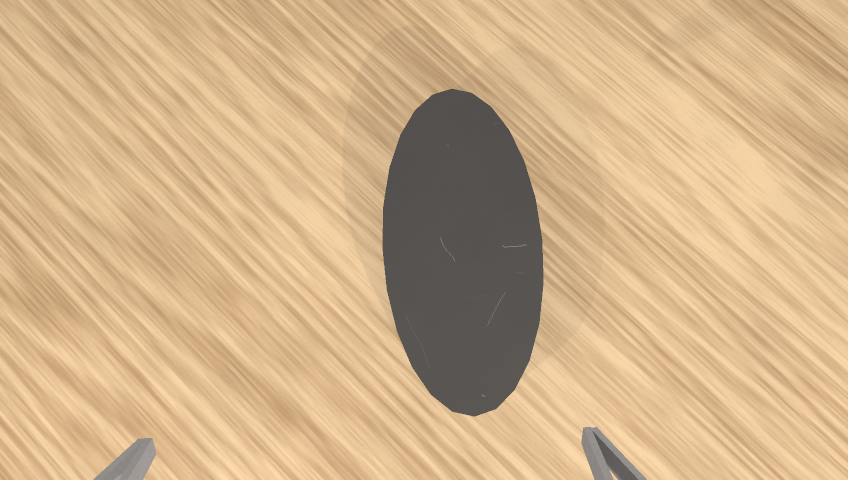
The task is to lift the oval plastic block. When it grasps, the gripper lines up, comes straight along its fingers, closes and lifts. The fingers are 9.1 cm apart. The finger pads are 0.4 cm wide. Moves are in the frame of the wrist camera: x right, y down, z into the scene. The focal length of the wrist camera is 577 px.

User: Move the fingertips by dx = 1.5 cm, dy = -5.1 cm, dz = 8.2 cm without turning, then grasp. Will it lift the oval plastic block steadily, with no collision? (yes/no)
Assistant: no

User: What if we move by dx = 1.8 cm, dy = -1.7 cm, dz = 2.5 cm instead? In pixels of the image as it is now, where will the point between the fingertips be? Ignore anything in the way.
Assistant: (449, 342)

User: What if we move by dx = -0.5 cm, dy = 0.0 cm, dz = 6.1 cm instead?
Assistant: (371, 374)

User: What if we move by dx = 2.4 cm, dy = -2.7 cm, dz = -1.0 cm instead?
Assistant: (486, 321)

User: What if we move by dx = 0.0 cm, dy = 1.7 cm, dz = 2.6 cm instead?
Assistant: (379, 471)

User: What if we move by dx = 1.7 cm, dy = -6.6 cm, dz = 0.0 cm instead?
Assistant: (447, 131)

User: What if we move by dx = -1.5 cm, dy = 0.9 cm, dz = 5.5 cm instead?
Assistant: (338, 407)

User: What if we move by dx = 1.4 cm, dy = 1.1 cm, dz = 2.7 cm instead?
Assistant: (432, 446)
